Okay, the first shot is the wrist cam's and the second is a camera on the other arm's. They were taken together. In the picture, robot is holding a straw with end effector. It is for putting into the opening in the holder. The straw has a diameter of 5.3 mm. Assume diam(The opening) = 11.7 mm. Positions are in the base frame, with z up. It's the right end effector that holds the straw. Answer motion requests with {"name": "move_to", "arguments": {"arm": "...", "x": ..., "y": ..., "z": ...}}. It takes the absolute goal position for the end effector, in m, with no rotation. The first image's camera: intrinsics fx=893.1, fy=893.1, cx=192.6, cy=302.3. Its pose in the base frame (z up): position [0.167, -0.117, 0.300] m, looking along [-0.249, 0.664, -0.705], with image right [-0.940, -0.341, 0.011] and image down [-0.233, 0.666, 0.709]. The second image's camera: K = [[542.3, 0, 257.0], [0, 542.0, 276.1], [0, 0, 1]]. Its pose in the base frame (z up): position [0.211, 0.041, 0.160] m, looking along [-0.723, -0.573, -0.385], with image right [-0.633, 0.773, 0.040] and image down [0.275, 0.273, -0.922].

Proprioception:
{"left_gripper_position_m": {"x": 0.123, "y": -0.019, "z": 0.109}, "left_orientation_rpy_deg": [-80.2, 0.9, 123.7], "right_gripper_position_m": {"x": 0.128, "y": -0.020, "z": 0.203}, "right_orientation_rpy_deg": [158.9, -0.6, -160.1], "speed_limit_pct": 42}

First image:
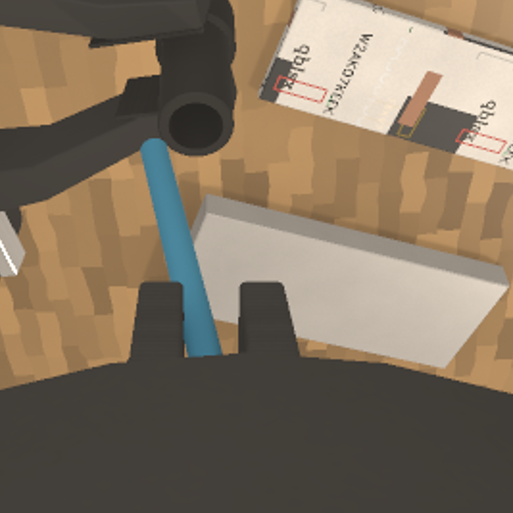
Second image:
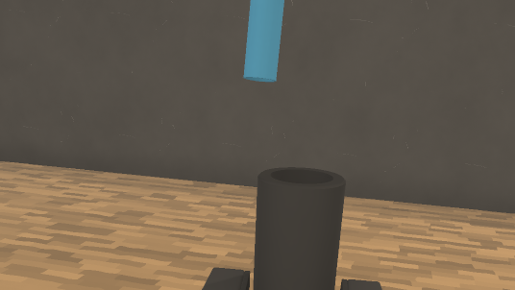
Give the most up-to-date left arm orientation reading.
[-80.2, 0.9, 123.7]
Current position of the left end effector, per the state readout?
{"x": 0.123, "y": -0.019, "z": 0.109}
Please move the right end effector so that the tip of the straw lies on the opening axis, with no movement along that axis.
{"name": "move_to", "arguments": {"arm": "right", "x": 0.118, "y": -0.017, "z": 0.203}}
